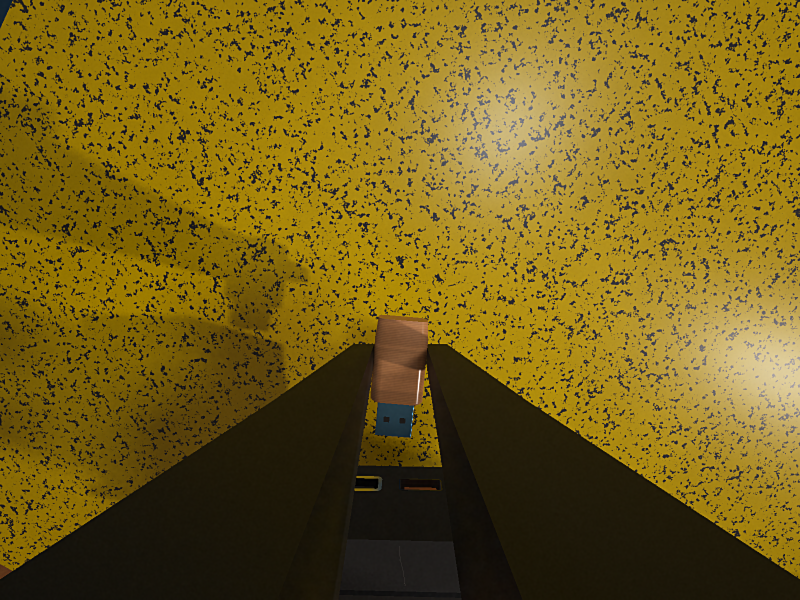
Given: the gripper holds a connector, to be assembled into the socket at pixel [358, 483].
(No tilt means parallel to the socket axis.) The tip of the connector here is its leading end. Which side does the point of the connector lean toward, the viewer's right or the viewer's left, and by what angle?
The viewer's left, 4.3°
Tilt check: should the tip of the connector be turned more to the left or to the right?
right
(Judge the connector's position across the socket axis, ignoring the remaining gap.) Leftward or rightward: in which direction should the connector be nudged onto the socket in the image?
Leftward
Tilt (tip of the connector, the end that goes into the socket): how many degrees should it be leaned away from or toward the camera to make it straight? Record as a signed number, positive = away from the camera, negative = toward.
4.8°
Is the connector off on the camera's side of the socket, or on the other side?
the other side
